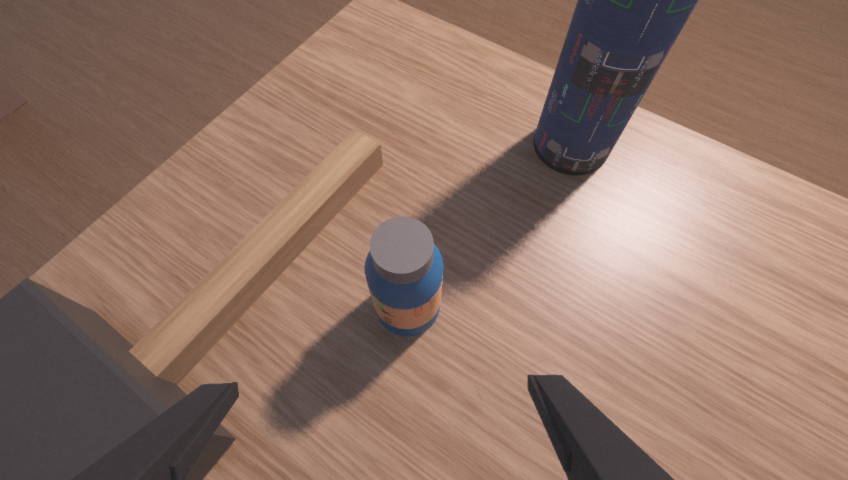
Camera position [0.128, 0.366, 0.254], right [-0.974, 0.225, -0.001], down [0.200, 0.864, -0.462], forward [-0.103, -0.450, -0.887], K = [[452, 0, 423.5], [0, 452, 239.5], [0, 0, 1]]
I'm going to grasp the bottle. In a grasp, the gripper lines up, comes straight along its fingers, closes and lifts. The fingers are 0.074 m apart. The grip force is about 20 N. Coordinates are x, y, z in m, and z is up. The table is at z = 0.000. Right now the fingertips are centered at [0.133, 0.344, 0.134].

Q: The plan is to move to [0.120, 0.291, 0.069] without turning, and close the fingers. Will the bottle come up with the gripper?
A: No.

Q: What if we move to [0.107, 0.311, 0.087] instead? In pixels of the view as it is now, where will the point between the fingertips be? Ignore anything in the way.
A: [444, 304]

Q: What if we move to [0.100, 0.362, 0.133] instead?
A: [530, 426]

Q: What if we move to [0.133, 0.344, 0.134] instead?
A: [385, 384]

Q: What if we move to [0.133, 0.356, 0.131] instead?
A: [393, 434]

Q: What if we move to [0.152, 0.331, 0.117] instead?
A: [320, 364]

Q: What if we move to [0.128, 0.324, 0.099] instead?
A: [395, 341]

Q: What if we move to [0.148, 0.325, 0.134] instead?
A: [318, 327]

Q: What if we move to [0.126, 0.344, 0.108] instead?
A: [415, 394]
